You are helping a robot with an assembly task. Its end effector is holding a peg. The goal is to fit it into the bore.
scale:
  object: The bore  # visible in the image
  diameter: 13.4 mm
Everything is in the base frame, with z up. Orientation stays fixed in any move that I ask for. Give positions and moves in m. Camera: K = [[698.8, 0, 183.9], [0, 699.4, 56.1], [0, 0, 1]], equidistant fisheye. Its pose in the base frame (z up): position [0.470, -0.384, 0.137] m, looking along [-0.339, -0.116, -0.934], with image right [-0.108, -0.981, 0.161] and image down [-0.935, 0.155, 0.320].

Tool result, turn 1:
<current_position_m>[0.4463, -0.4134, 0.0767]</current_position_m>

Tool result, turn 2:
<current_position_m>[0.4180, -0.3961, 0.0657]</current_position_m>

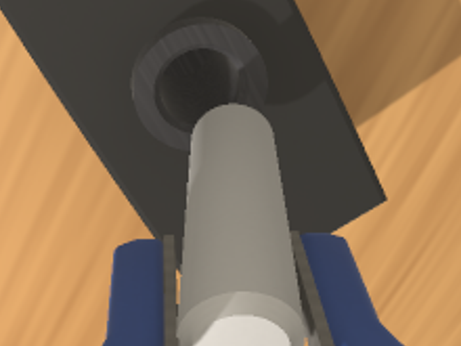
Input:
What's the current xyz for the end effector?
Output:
[0.4180, -0.3961, 0.0657]
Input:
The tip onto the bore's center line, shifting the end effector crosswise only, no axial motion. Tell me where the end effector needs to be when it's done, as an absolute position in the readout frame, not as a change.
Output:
[0.4252, -0.3926, 0.0657]
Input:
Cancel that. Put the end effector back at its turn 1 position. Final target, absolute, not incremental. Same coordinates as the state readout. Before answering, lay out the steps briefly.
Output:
Now at [0.4180, -0.3961, 0.0657]
Move by [0.0283, -0.0173, 0.0110]
x: 0.4180 + 0.0283 = 0.4463
y: -0.3961 - 0.0173 = -0.4134
z: 0.0657 + 0.0110 = 0.0767
So: [0.4463, -0.4134, 0.0767]
